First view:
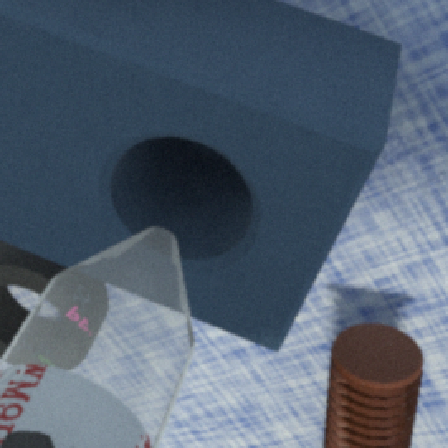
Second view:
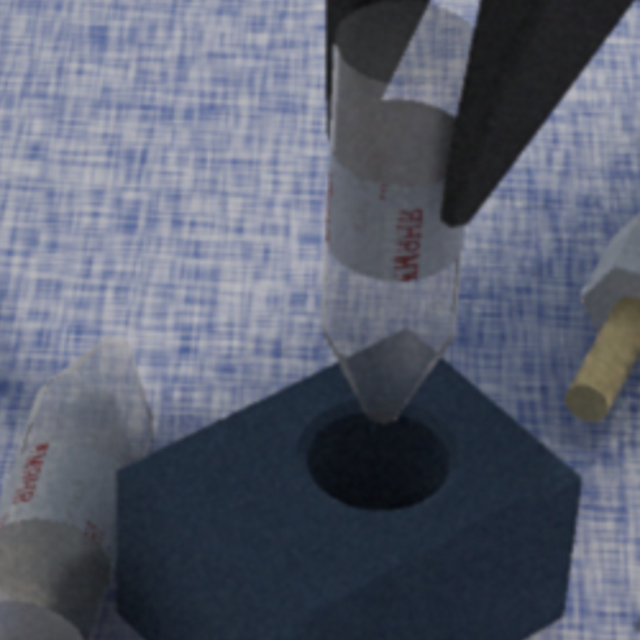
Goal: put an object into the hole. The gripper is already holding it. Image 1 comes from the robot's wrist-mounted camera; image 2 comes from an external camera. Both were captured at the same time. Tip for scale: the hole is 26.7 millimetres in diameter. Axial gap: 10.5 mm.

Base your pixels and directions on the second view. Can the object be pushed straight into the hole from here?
Yes. It's lined up and straight, so slide it straight in.
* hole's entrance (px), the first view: (177, 206)
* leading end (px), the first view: (159, 241)
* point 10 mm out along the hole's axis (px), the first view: (160, 239)
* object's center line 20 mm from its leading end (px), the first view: (120, 320)
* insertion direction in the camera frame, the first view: [0.31, -0.56, 0.77]
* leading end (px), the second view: (382, 411)
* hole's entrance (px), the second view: (379, 453)
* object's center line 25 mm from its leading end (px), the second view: (389, 309)
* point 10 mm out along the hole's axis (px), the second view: (382, 413)
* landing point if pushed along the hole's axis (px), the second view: (379, 453)
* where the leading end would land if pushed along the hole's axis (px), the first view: (176, 206)
